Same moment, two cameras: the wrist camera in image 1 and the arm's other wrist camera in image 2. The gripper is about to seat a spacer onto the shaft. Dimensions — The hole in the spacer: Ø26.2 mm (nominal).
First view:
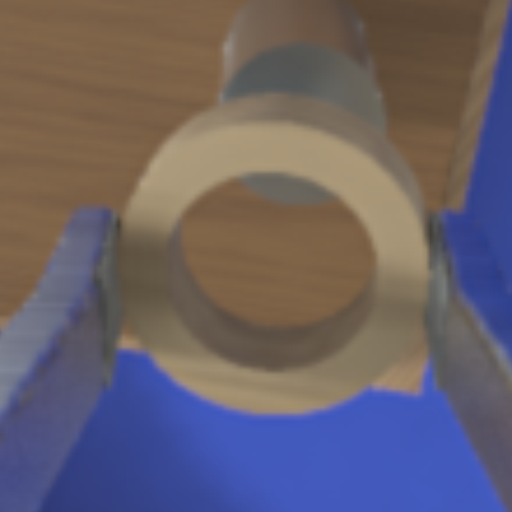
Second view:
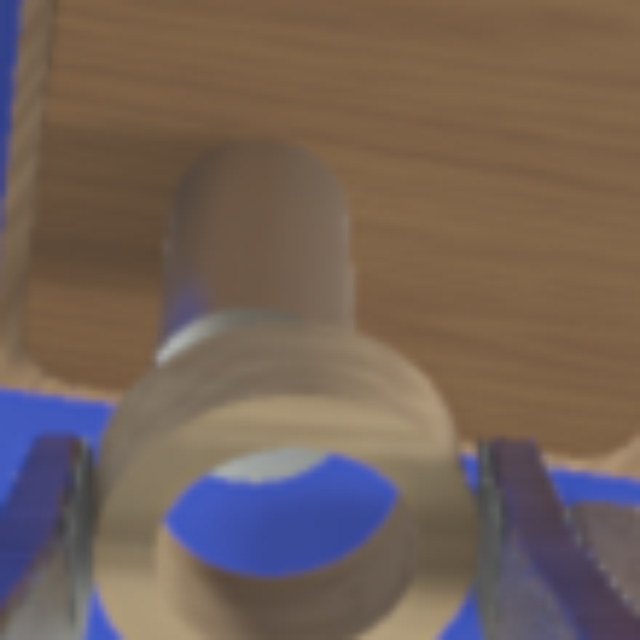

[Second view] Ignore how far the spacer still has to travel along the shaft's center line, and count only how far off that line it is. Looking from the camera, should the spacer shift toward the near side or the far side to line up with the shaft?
Far side

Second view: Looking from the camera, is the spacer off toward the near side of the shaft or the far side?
Near side

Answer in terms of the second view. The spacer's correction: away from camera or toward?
Away from the camera.

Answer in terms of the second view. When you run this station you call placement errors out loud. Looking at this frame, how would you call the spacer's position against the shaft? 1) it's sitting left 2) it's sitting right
2

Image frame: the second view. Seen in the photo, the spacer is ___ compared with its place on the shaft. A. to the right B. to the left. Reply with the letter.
A

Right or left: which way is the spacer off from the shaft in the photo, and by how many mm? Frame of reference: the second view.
Right, 2.9 mm

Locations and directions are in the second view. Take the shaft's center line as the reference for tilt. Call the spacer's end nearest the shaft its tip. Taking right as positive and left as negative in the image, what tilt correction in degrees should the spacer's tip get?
5°
